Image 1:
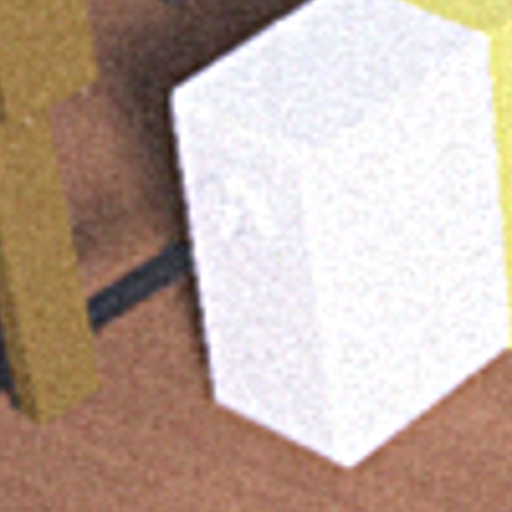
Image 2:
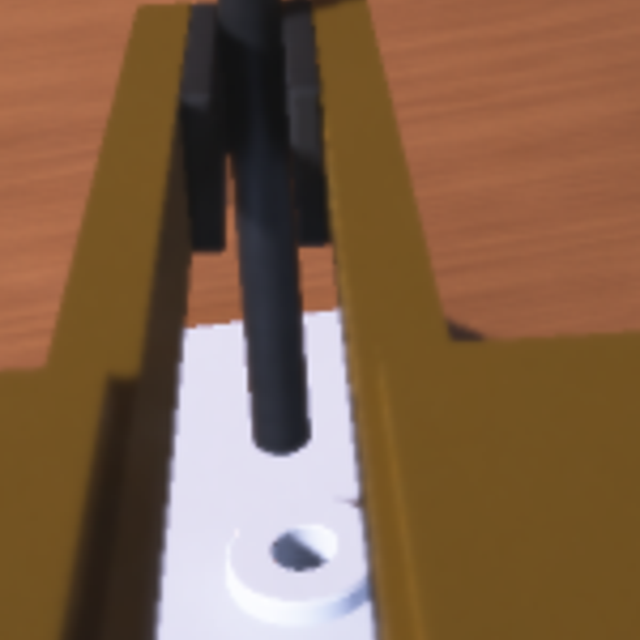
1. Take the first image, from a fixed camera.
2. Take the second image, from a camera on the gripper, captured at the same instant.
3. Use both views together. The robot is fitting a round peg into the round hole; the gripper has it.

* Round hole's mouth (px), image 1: (230,219)
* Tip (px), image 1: (187,254)
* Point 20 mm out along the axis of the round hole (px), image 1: (144,278)
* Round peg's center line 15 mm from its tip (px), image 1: (117,298)
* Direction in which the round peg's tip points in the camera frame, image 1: [0.65, -0.52, 0.56]
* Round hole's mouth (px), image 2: (304,547)
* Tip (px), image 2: (282,444)
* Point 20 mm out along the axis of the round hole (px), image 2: (275,356)
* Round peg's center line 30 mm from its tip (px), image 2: (259,133)
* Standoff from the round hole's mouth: 10.9 mm
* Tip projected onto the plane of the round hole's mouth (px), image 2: (298,545)
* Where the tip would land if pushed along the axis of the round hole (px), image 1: (233,222)
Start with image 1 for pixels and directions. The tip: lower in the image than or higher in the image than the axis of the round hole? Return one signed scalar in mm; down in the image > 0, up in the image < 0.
+0.6
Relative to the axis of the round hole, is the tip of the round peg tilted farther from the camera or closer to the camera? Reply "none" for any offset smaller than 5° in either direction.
none
